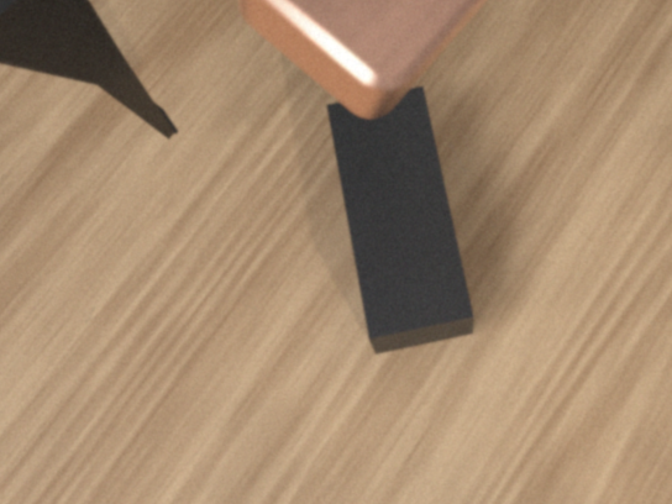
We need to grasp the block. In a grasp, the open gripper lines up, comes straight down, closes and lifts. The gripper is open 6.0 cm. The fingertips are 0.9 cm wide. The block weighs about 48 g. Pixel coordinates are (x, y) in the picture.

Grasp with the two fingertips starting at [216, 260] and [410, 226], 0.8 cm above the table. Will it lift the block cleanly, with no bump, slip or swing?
No.
